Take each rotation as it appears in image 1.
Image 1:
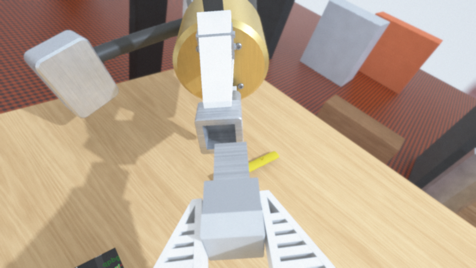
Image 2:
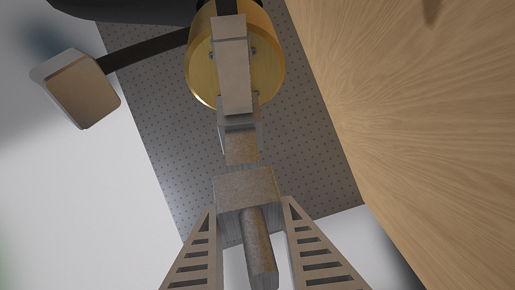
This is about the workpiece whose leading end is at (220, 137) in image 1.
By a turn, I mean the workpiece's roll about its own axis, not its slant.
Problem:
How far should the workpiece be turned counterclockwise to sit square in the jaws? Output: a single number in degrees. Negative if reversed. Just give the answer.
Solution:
0
